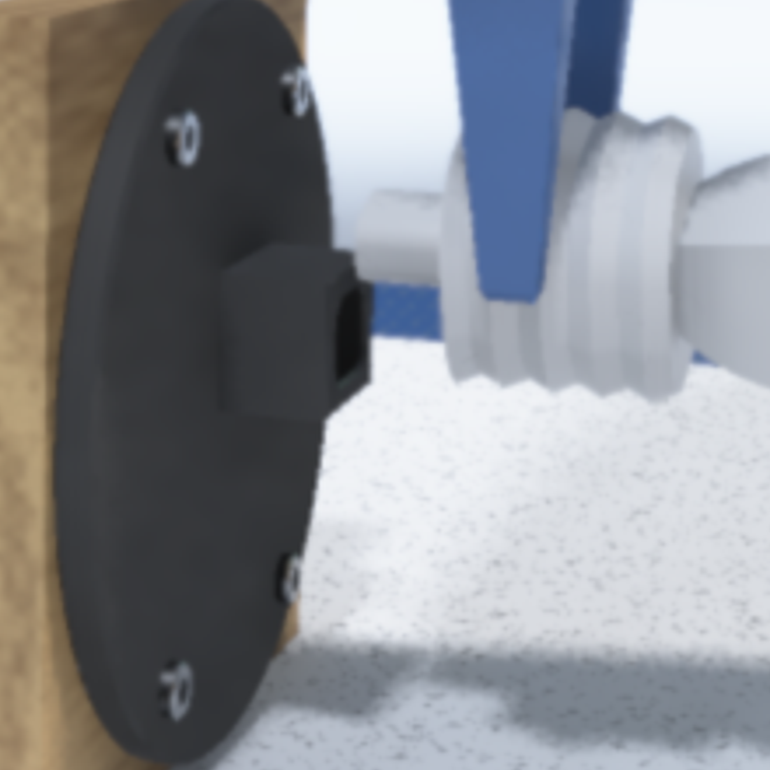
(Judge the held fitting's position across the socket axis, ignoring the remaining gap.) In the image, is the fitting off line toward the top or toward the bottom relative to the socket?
Toward the top
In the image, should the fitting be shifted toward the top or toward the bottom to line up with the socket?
Toward the bottom
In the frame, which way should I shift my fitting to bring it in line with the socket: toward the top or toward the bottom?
bottom
